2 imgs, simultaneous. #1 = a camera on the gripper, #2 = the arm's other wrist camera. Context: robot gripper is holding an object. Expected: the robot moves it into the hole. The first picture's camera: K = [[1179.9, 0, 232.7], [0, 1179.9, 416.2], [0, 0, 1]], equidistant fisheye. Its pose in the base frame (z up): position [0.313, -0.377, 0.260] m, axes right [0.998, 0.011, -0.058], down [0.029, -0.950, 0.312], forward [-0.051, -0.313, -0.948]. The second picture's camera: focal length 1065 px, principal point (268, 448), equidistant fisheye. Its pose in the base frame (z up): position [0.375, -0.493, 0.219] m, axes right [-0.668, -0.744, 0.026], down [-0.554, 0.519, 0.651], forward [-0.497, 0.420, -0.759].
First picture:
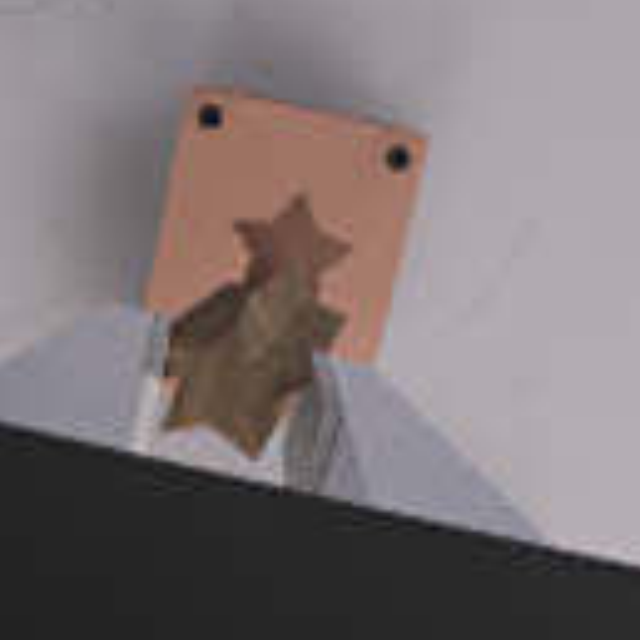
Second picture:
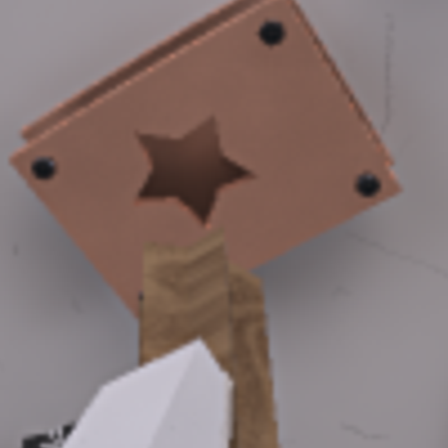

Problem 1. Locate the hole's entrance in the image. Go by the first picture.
(288, 254)
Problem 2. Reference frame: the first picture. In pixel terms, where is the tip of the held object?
(283, 318)
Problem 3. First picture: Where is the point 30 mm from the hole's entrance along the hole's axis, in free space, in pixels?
(286, 283)
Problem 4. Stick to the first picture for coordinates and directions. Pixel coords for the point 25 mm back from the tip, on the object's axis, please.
(258, 345)
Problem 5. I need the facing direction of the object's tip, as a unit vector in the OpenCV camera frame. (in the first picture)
[0.19, -0.25, 0.95]
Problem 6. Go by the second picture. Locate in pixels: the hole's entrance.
(189, 172)
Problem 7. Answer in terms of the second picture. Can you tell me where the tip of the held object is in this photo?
(195, 270)
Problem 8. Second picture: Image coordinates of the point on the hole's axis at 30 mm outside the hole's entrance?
(183, 244)
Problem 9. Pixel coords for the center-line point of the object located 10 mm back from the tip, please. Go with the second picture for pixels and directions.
(196, 309)
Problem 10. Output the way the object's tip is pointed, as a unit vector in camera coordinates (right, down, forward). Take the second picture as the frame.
[-0.07, -0.75, 0.66]
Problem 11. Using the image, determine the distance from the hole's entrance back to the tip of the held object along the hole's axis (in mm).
43
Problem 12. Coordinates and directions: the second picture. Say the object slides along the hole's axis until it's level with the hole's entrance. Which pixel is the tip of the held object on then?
(202, 163)
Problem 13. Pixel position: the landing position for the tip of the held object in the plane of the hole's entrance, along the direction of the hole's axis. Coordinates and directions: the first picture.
(287, 270)
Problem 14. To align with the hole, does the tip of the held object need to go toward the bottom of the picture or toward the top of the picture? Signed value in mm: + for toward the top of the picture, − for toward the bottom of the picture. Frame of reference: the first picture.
3
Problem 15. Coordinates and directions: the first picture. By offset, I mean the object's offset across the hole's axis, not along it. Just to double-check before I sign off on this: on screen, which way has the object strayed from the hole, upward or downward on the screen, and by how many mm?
Downward, 3 mm
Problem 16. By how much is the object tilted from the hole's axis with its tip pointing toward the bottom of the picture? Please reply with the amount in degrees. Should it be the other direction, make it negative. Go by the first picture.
4
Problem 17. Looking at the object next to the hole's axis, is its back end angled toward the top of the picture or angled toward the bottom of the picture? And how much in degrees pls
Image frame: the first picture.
4° up
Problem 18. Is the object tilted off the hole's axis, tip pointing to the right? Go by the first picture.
Yes
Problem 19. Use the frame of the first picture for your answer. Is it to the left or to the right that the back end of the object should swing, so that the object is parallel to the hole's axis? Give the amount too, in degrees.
8° right
